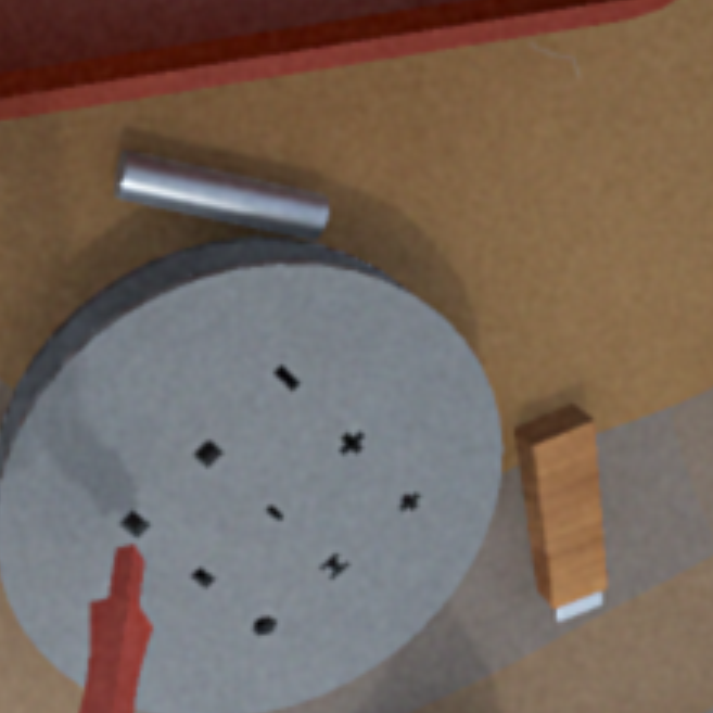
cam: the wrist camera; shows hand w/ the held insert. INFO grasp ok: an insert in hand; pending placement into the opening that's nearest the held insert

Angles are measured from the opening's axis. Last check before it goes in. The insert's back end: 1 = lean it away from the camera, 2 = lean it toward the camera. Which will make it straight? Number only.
2
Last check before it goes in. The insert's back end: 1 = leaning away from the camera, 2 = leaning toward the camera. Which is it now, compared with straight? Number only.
1
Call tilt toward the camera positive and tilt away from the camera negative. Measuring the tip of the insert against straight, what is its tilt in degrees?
+10°
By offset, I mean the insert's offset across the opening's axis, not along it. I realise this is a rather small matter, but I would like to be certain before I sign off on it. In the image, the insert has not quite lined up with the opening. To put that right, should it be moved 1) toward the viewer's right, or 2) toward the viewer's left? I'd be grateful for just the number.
1
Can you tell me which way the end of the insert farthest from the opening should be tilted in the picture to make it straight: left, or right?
Right
